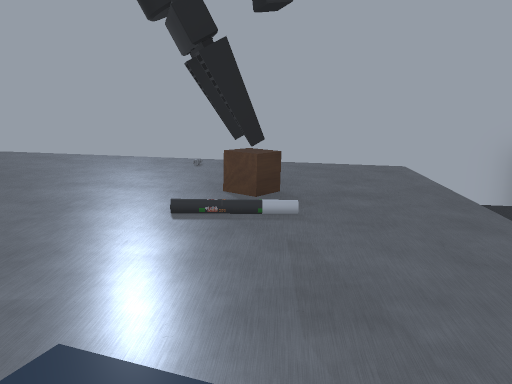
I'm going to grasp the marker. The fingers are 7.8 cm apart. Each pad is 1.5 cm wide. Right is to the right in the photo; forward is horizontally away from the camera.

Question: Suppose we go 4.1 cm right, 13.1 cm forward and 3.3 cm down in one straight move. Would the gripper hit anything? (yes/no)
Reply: yes
